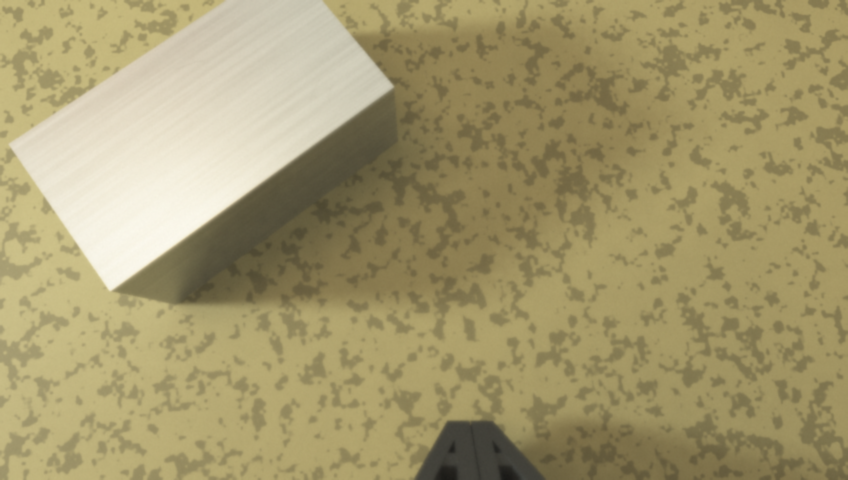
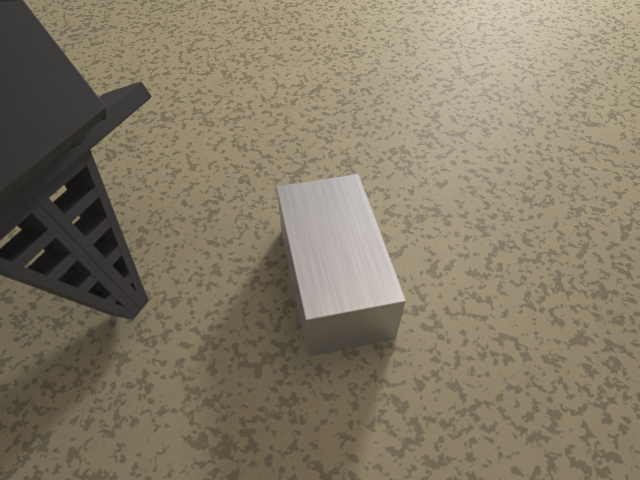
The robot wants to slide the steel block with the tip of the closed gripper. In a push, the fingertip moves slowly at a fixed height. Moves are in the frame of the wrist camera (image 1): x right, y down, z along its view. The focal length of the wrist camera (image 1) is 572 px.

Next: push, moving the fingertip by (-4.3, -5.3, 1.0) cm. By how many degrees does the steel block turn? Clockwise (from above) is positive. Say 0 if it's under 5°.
0
